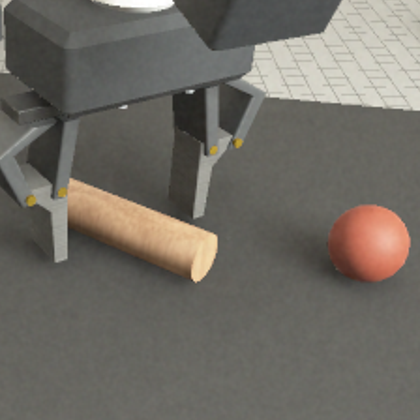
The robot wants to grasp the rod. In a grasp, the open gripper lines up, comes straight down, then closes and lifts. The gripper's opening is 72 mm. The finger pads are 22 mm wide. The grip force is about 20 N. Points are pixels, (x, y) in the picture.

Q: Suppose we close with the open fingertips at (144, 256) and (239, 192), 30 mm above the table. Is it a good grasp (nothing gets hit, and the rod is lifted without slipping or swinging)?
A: No.
